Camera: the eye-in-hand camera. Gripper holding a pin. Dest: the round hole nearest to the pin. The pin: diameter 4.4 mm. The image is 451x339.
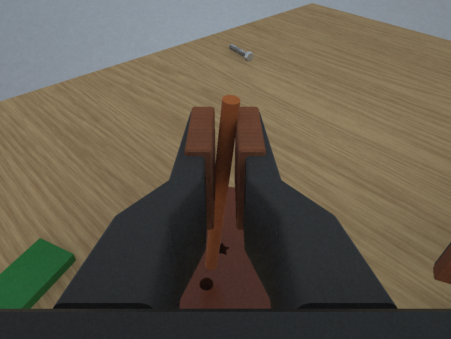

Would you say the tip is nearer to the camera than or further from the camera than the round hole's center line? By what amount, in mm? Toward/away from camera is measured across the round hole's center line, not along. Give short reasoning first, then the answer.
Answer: Tip at [211, 264], round hole at [206, 283]
Gap along the axis ≈ 7.6 mm
Pushed straight in, it lands at [211, 277]
Its miss has a component of 6.7 px further from the camera
Scale that way ≈ 2.41 px/mm
Offset = 6.7 / 2.41 = 2.8 mm
Final answer: 2.8 mm further

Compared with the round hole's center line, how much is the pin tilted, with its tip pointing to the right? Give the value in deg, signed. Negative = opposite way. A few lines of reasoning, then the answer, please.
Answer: Tip at [211, 264]
50 mm back along its center line: [224, 159]
If it were straight, that would be at [213, 155]
The difference has a component of 10.3 px to the right
At about 3.64 px/mm, that's 10.3 / 3.64 = 2.8 mm
Its top leans asin(2.8 / 50) = 3° that way, so its tip points to the left
Final answer: -3

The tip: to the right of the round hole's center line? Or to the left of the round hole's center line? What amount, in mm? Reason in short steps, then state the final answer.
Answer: Tip at [211, 264], round hole at [206, 283]
Gap along the axis ≈ 7.6 mm
Pushed straight in, it lands at [211, 277]
Its miss has a component of 4.4 px to the right
Scale that way ≈ 2.71 px/mm
Offset = 4.4 / 2.71 = 1.6 mm
Final answer: 1.6 mm right

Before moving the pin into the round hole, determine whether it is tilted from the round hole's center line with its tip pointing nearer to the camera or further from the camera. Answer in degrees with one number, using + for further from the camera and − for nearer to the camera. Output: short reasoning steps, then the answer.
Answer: Tip at [211, 264]
50 mm back along its center line: [224, 159]
If it were straight, that would be at [213, 155]
The difference has a component of 3.4 px nearer to the camera
At about 2.26 px/mm, that's 3.4 / 2.26 = 1.5 mm
Its top leans asin(1.5 / 50) = 2° that way, so its tip points further from the camera
Final answer: 2
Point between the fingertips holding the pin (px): [225, 144]
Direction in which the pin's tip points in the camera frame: [-0.09, 0.77, 0.63]
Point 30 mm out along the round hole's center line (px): [207, 229]
